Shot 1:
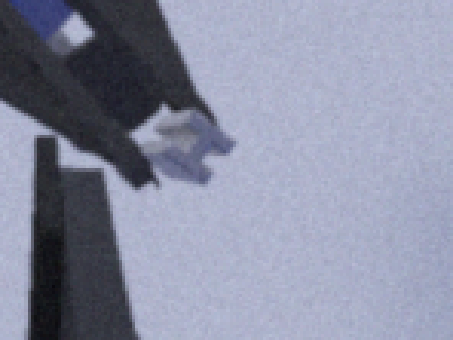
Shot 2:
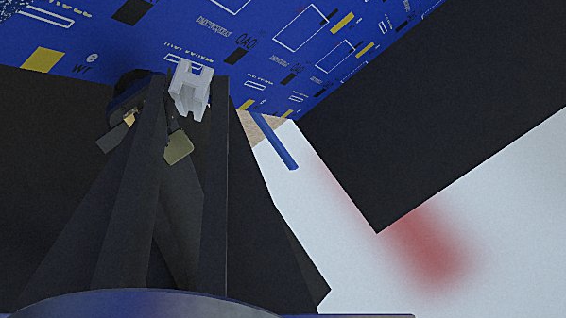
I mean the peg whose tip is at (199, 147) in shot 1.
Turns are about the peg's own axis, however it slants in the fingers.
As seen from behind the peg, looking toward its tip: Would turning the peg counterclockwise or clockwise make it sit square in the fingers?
counterclockwise
